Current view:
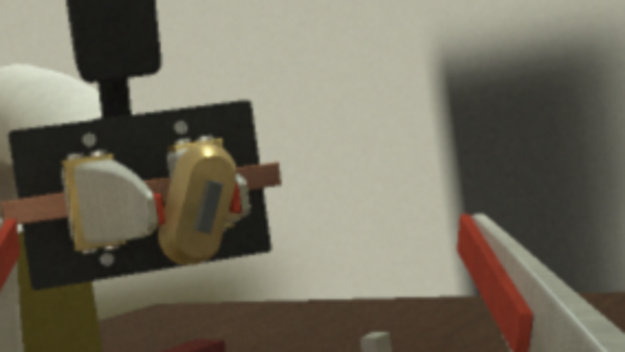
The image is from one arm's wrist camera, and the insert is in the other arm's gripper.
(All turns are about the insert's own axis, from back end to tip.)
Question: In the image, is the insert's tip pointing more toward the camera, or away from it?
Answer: Toward
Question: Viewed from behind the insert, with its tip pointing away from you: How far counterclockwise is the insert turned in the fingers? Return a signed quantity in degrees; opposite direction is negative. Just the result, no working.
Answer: 22.9
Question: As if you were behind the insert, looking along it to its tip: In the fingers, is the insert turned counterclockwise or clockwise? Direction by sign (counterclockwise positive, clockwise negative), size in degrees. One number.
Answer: 22.9
